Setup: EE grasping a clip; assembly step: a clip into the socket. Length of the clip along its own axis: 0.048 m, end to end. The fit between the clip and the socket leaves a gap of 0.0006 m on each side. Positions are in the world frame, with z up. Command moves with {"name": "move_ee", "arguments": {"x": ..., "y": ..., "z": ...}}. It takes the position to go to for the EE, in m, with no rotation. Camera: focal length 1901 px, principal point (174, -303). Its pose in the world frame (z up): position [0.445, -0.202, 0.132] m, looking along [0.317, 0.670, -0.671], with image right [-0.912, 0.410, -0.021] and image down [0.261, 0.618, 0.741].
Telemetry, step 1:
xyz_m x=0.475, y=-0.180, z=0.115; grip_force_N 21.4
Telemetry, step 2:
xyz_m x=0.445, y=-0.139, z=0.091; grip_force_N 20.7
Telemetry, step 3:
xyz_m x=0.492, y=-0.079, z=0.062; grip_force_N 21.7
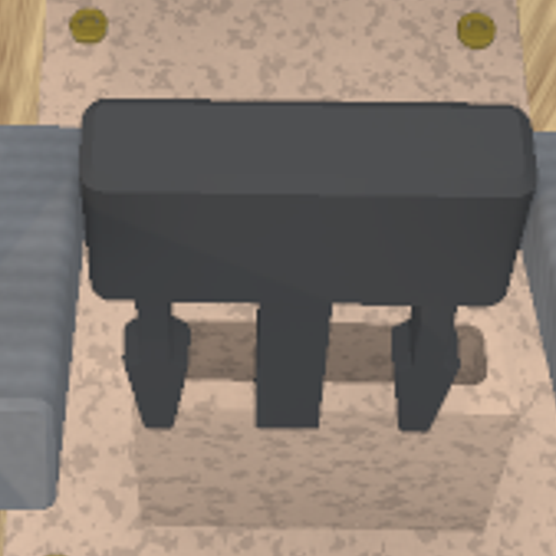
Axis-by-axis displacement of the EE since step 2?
x=0.047, y=0.060, z=-0.029
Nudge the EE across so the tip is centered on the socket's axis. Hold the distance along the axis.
{"name": "move_ee", "arguments": {"x": 0.489, "y": -0.078, "z": 0.056}}
